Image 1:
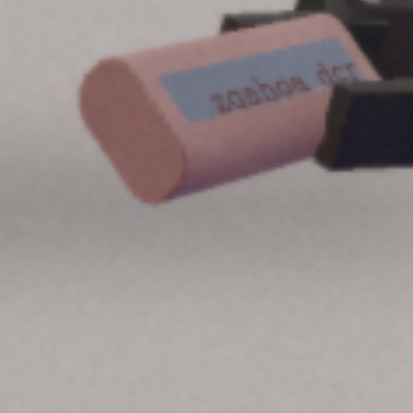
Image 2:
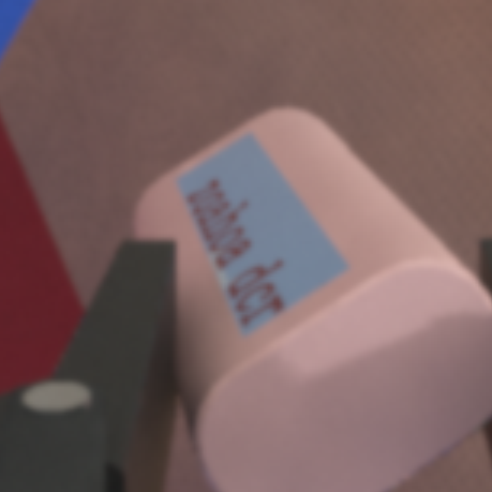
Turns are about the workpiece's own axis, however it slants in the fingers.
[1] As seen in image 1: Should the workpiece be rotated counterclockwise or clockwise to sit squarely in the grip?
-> counterclockwise
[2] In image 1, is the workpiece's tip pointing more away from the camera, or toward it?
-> toward
